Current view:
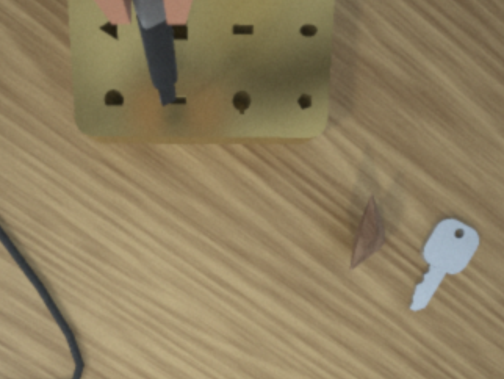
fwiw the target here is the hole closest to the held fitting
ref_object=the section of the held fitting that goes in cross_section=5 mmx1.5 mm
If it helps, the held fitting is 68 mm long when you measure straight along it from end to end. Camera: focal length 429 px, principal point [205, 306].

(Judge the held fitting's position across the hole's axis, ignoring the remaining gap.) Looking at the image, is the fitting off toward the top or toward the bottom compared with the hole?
It's off toward the bottom of the image.
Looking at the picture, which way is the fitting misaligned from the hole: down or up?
Down
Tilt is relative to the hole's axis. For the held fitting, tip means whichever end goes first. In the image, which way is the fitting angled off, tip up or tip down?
Tip down
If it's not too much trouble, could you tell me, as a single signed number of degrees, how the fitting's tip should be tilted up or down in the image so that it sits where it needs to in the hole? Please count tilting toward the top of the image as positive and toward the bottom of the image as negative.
+13°
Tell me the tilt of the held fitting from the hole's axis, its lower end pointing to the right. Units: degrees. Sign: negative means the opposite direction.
1
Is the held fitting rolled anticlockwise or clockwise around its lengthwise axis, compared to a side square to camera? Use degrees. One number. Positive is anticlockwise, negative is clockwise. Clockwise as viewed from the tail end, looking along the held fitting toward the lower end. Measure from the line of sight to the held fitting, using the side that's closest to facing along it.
17
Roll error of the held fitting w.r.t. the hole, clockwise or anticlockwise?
Anticlockwise
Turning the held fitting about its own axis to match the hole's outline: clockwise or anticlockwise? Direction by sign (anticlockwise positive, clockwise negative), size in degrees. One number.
-27
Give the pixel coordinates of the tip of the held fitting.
[168, 101]
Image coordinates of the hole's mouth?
[178, 100]
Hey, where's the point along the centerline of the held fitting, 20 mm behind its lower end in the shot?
[162, 66]
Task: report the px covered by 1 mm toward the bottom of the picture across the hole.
3.1
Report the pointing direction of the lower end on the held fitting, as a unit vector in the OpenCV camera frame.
[0.00, 0.00, 1.00]
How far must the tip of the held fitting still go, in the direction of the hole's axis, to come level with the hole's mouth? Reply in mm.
Unclear when looking along the axis: probably 9 to 27 mm. A look from the side would settle it.
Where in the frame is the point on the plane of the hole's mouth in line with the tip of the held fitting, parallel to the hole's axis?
[170, 109]
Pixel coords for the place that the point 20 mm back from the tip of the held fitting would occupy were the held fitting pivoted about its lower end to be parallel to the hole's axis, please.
[164, 83]
